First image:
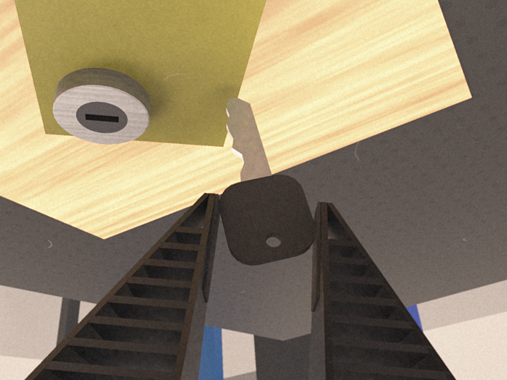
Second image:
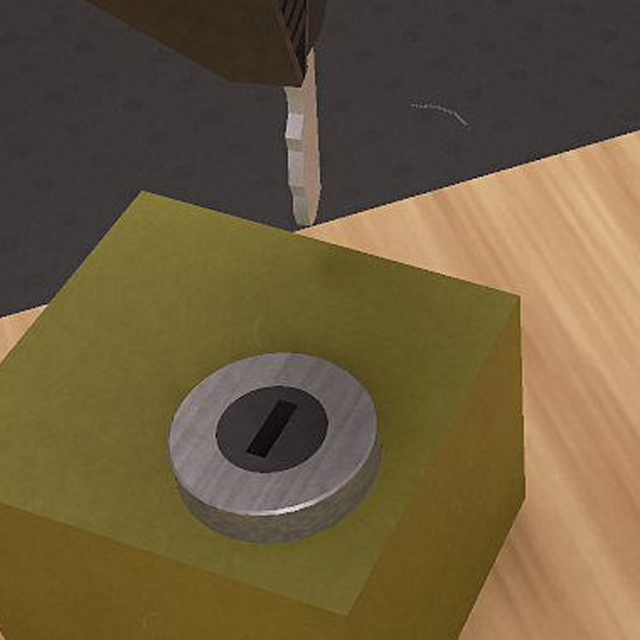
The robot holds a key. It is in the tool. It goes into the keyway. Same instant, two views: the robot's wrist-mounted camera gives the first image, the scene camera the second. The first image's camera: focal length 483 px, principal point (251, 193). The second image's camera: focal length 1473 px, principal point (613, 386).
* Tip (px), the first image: (232, 100)
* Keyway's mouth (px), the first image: (102, 118)
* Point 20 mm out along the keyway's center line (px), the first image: (96, 174)
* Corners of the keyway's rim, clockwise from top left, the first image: (84, 113), (118, 116), (118, 122), (85, 119)
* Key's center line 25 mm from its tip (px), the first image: (253, 171)
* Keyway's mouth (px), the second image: (272, 428)
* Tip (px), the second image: (306, 220)
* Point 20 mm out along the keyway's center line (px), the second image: (248, 329)
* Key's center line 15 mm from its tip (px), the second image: (301, 134)
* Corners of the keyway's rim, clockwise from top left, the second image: (279, 399), (298, 405), (265, 458), (245, 452)
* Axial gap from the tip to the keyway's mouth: 0.4 mm
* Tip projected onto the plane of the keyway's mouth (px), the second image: (306, 222)
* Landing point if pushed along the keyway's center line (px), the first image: (232, 99)
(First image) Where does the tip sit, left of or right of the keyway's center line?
Right
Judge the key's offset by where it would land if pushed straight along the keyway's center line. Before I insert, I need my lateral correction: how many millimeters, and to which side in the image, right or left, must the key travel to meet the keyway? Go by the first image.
38.3 mm, left
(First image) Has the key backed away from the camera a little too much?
No
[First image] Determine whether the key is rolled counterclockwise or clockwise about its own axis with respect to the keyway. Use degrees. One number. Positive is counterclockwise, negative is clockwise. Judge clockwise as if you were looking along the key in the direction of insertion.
12
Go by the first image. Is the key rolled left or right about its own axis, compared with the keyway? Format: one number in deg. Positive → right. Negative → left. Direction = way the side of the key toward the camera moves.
-12
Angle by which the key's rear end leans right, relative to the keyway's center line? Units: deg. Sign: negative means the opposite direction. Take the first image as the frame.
10
